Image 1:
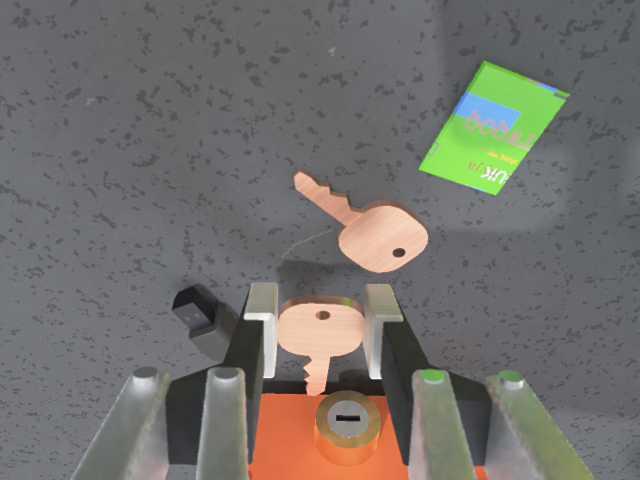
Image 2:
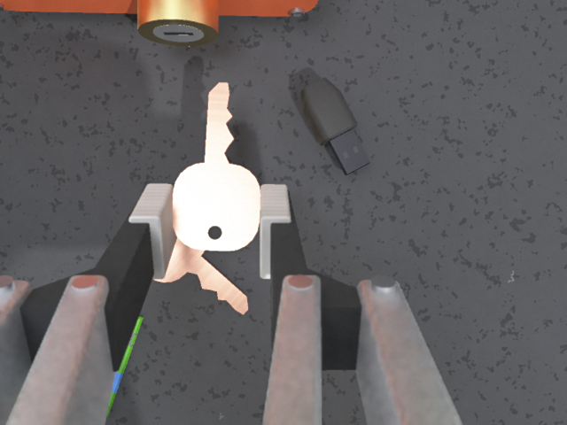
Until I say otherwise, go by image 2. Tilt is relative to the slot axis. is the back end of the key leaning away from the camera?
no
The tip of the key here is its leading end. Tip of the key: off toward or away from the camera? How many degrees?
Away, 3°
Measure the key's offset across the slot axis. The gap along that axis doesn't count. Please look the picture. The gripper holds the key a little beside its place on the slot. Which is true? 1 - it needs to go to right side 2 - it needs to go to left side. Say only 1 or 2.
2
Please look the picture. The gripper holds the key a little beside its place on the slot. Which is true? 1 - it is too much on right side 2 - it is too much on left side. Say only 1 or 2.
1
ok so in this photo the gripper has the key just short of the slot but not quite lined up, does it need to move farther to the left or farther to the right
farther to the left
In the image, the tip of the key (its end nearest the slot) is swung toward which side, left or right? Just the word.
right
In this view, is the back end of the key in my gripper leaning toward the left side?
Yes
